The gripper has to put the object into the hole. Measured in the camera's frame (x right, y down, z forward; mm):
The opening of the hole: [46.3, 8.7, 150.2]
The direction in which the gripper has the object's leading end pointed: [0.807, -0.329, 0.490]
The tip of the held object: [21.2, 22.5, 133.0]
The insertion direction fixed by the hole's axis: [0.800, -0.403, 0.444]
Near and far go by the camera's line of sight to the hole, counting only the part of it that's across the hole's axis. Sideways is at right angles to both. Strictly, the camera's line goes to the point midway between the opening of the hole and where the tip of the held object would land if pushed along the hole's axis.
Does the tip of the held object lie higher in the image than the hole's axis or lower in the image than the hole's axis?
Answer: Lower

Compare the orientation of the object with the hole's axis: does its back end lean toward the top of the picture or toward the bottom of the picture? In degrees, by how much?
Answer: 3° up

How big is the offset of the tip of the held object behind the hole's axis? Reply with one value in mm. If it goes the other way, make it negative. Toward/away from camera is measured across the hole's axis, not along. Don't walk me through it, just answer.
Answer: -2

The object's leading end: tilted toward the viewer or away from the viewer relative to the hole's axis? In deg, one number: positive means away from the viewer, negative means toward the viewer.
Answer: 4
